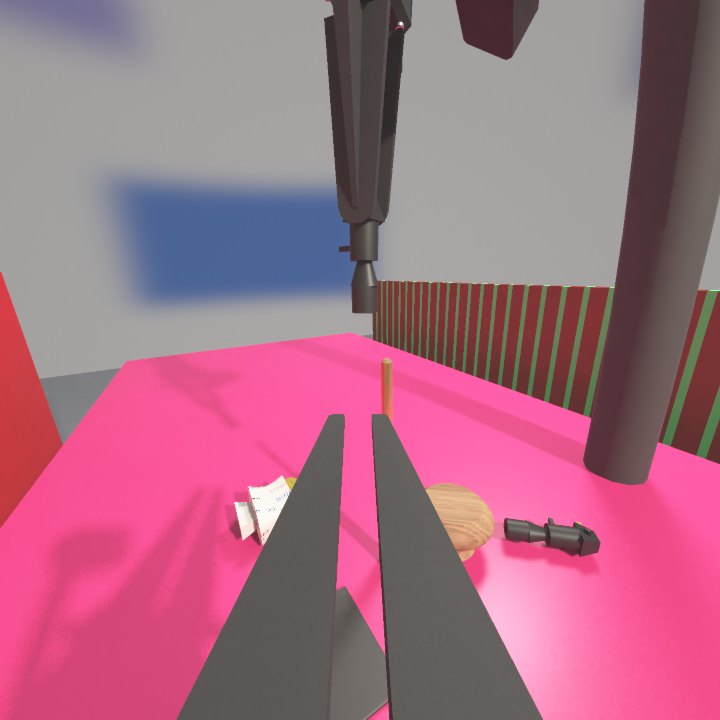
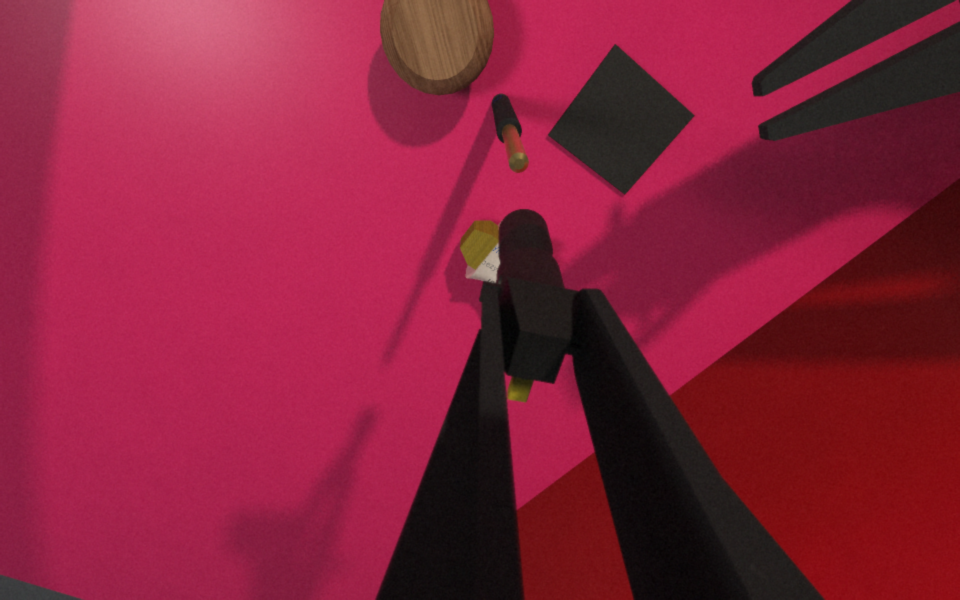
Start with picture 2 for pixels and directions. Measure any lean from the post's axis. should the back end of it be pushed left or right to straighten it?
right
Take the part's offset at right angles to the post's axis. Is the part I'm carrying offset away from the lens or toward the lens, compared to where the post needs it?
It's offset away from the lens.
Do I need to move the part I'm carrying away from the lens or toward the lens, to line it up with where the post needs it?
I need to move it toward the lens.
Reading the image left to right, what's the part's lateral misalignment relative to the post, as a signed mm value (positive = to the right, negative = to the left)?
-4.6 mm
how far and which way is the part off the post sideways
4.6 mm left
